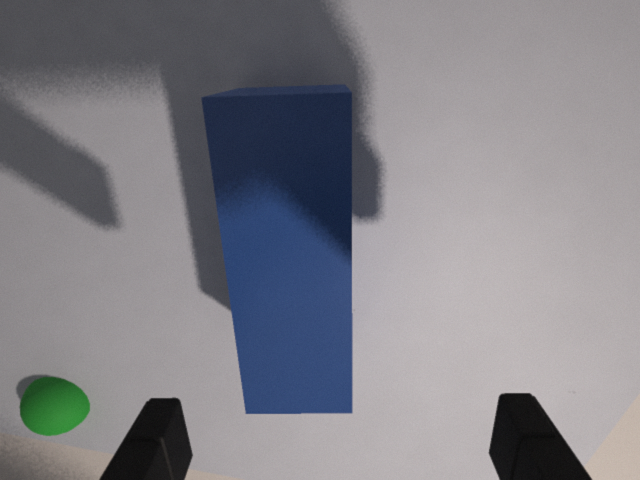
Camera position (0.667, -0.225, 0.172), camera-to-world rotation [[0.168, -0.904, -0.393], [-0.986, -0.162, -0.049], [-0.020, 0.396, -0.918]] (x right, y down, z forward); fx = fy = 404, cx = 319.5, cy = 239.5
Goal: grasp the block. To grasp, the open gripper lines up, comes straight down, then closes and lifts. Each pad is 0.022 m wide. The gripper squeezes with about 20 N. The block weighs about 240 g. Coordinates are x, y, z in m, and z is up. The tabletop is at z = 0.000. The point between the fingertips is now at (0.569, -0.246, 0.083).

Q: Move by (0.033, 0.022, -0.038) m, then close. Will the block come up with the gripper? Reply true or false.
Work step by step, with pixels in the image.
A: Open fingertips: (162, 264) and (423, 258)
Their height above the table: 0.045 m
Way in: clear.
The fingers overlap it by 0.008 m from their tips.
Width at the pads: 0.042 m
Once gripped, the pads press on it head-on.
Weight: about 240 g
Center of mass: (295, 249), 0.004 m horizontally from the middle of where it's gripped
The pads can hold that.
Answer: true

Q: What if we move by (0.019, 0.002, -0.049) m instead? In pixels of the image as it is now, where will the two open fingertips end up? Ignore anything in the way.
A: (224, 290) and (458, 285)

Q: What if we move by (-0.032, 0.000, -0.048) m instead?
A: (219, 392) and (427, 389)

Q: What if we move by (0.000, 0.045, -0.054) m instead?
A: (122, 308) and (340, 303)

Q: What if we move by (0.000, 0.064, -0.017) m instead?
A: (14, 360) and (287, 355)

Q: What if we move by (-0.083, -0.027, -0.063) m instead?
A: (270, 449) and (444, 448)

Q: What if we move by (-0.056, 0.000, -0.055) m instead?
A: (219, 417) and (410, 415)

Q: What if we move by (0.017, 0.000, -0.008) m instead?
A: (197, 368) and (502, 363)

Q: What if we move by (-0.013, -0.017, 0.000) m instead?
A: (240, 464) and (533, 462)
